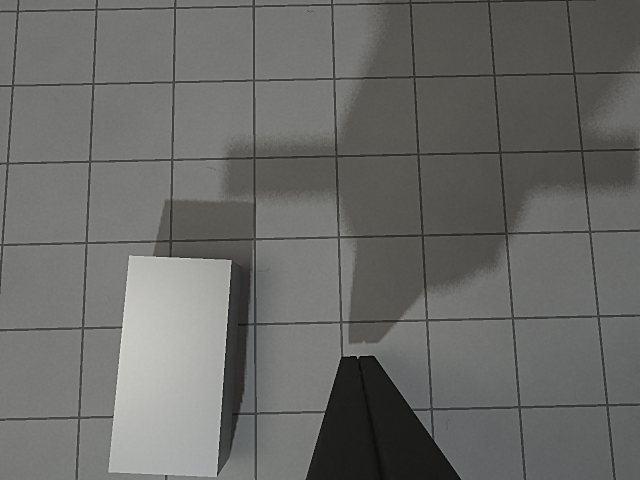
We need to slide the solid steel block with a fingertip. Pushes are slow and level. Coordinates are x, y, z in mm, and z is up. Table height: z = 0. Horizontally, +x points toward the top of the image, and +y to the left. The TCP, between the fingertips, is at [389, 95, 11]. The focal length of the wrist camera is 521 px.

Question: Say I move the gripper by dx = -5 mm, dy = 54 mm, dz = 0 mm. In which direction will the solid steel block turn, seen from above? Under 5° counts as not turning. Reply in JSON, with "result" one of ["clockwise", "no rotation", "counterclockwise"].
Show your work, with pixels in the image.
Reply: The push goes from [357, 368] to [159, 387].
In the image, it goes mostly left.
The center of mass is at [181, 360].
The push's line passes below the center of mass.
Pushing left, below the center of mass, turns it clockwise.
Answer: {"result": "clockwise"}
